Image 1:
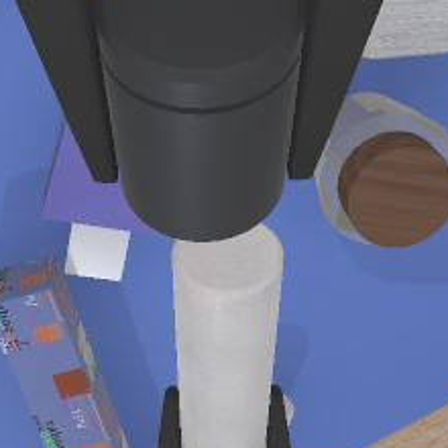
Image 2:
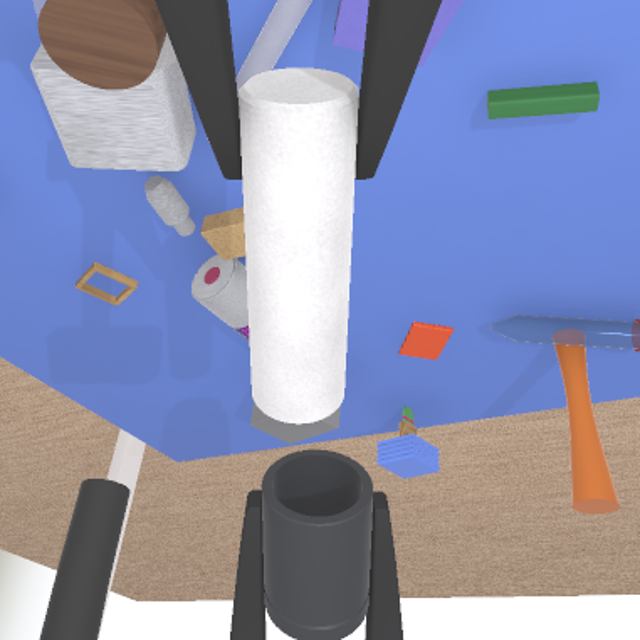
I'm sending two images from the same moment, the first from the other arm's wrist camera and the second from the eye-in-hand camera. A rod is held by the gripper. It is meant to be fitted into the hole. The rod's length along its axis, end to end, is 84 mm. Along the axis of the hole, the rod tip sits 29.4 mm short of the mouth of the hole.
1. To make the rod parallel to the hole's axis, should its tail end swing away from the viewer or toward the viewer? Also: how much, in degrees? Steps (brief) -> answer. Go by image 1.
Tip at (227, 250)
50 mm back along its center line: (224, 376)
If it were straight, that would be at (224, 346)
The difference has a component of 31.4 px toward the viewer
At about 3.49 px/mm, that's 31.4 / 3.49 = 9.0 mm
Its tail end leans asin(9.0 / 50) = 10° that way, so its tip points away from the viewer
=> 10 deg away
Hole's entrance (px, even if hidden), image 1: (202, 173)
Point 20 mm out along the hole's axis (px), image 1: (203, 229)
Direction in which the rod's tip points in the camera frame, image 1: [-0.02, -0.67, -0.75]
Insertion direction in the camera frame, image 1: [-0.03, -0.52, -0.85]
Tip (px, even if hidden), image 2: (298, 392)
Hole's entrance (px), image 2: (317, 483)
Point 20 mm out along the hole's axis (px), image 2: (317, 423)
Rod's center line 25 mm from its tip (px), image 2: (298, 317)
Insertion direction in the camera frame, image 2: [0.01, 0.93, 0.36]
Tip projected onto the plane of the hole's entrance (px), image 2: (298, 482)
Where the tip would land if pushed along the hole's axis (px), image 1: (230, 170)
